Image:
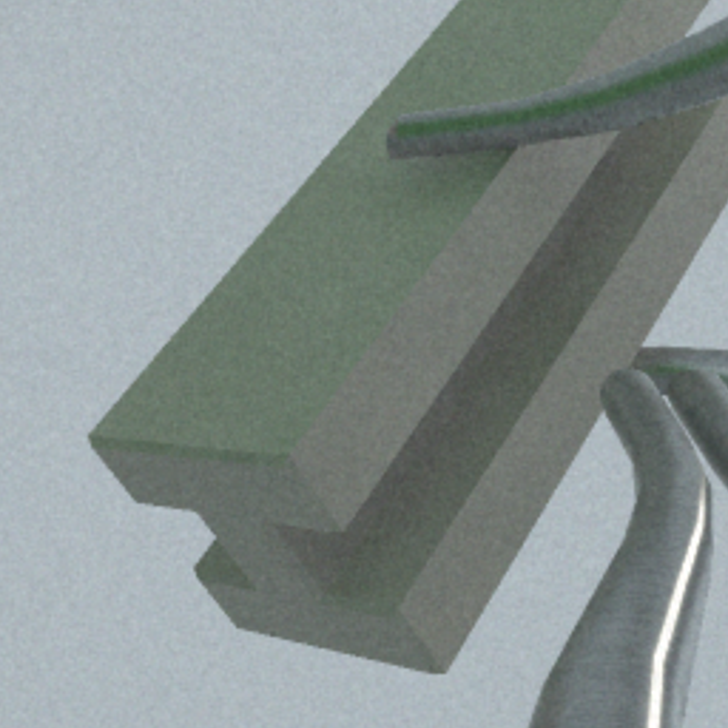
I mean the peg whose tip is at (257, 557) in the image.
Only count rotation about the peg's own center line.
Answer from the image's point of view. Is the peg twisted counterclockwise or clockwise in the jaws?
counterclockwise

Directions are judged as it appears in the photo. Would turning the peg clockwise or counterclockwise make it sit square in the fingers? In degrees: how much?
clockwise, 17 degrees

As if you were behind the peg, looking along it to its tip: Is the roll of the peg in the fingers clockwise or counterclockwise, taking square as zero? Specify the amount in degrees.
clockwise, 17 degrees

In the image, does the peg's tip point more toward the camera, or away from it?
toward

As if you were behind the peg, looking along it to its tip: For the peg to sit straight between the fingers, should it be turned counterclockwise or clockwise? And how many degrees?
counterclockwise, 17 degrees
